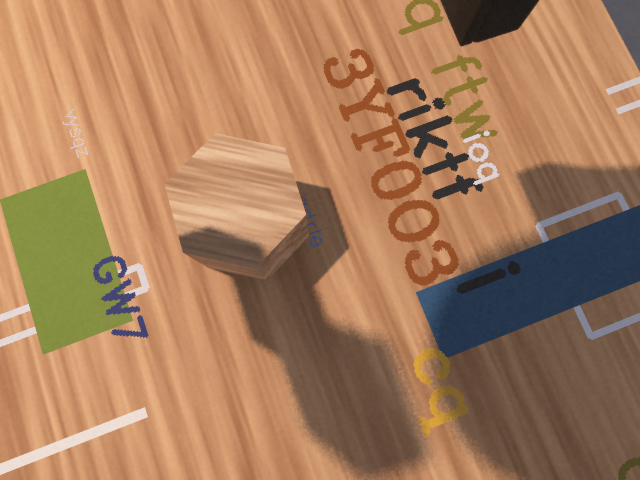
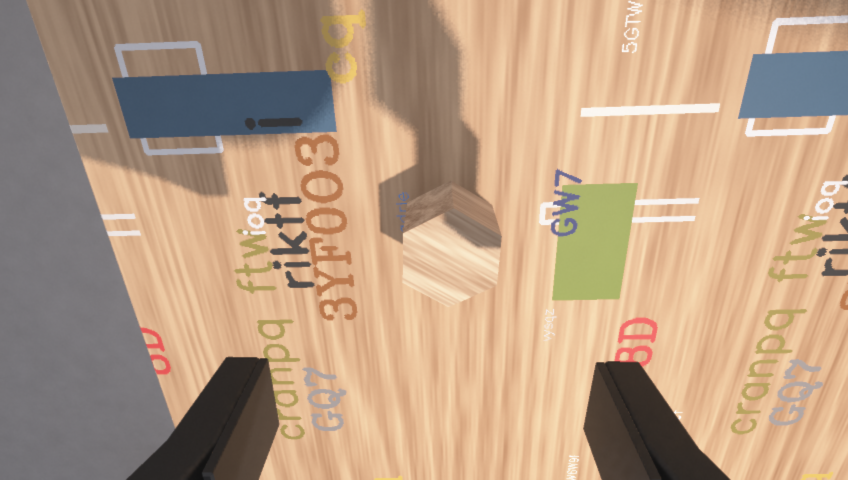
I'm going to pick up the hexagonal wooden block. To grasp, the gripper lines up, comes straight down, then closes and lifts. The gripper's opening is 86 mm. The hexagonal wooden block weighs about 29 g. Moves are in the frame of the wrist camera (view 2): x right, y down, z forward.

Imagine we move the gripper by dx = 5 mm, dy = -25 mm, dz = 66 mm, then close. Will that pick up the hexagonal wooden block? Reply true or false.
false

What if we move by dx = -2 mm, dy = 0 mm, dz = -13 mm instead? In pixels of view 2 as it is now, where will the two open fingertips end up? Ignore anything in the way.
(249, 408) and (597, 412)

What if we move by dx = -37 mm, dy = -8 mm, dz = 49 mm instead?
(216, 330) and (444, 333)

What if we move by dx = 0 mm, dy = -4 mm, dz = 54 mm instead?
(318, 338) and (540, 340)
